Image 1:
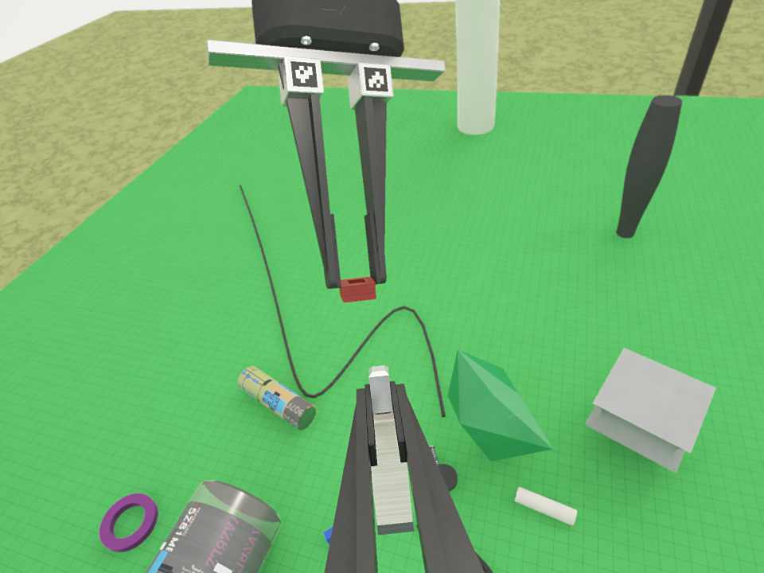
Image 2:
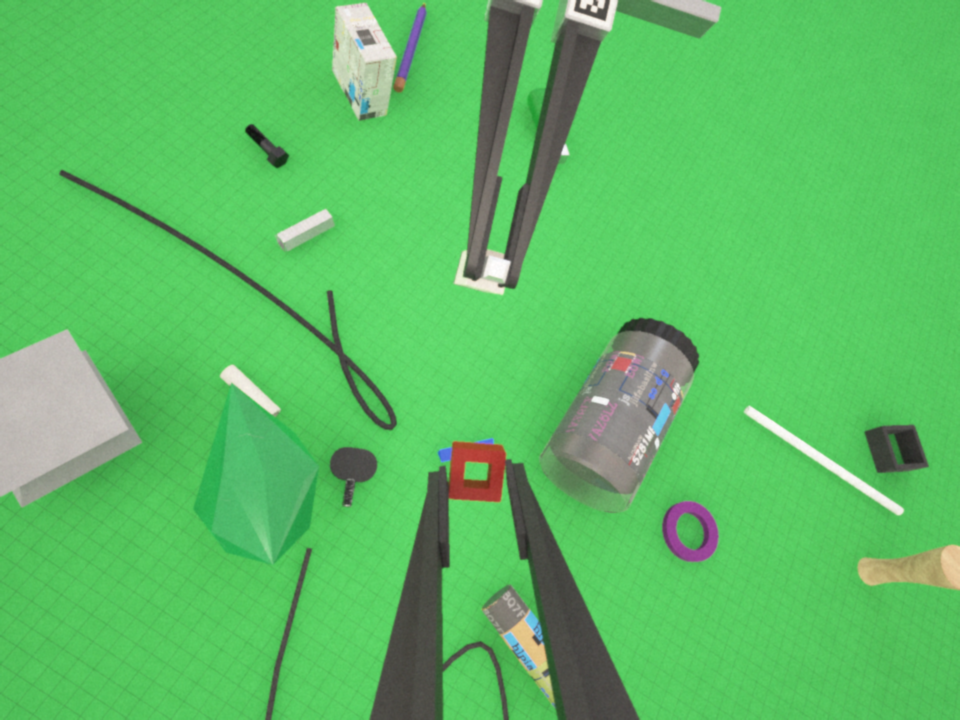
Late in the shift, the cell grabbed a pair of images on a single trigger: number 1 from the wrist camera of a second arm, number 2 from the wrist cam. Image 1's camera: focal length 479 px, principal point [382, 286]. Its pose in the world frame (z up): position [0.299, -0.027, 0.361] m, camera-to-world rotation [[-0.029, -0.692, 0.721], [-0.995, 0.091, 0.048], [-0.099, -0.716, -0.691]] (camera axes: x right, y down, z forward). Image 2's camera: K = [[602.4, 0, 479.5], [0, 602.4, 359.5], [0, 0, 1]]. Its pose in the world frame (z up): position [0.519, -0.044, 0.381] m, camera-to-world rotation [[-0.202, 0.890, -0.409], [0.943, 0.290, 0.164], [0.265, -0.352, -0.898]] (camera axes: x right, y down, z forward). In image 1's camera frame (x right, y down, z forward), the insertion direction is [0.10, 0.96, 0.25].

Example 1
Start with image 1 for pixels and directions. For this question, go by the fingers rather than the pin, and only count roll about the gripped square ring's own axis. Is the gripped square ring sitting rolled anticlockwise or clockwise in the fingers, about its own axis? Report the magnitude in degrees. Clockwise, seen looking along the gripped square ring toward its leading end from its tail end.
11° clockwise
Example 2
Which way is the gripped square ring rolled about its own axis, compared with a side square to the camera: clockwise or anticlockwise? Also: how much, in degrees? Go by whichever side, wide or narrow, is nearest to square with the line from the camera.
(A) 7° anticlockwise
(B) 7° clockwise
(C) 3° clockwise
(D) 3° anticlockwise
A
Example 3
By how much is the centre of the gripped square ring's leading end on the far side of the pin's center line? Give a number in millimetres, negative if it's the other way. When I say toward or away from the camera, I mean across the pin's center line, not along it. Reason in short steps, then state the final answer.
Leading end at [357, 297], pin at [378, 368]
Gap along the axis ≈ 11.3 mm
Pushed straight on, it lands at [360, 318]
Its miss has a component of 50.9 px further from the camera
Scale that way ≈ 0.79 px/mm
Offset = 50.9 / 0.79 = 64.4 mm
=> 64.4
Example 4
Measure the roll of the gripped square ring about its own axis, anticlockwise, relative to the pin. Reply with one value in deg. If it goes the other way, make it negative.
9
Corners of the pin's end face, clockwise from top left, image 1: [372, 366], [384, 365], [384, 370], [372, 371]
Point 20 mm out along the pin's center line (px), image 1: [372, 319]
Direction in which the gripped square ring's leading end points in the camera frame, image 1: [0.07, 0.97, 0.23]
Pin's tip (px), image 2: [497, 269]
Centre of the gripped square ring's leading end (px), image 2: [475, 467]
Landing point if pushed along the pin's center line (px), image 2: [471, 457]
